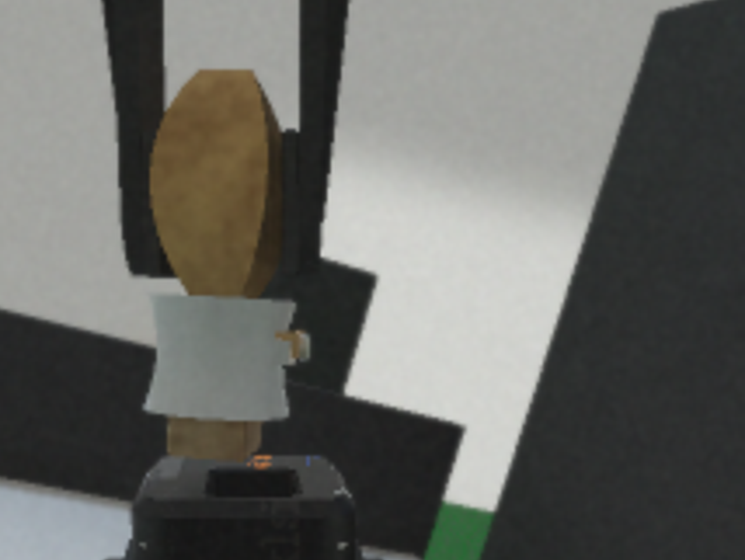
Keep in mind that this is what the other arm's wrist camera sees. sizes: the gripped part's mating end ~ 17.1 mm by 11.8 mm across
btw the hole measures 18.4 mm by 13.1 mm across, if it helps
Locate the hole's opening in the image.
(252,481)
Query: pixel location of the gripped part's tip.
(215,451)
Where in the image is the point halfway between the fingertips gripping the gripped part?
(227,277)
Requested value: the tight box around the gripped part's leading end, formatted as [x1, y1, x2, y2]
[168, 442, 258, 462]
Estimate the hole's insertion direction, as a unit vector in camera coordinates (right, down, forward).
[0.00, 0.98, 0.17]
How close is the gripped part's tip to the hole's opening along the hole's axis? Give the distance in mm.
4.7 mm
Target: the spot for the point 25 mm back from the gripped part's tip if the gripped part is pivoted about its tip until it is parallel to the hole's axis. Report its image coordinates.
(214,288)
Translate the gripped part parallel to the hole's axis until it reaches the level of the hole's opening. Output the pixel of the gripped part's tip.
(215,481)
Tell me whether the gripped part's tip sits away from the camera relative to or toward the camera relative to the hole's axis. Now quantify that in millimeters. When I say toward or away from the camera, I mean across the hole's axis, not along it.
Hard to tell from this view: somewhere between 5.0 mm toward and 6.0 mm away. I'd look again from closer, or from another side.
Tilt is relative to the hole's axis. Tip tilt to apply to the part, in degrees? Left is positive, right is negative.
-3°
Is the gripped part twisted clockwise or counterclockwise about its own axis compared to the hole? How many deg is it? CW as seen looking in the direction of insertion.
clockwise, 9°
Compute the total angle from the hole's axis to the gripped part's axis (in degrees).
4°
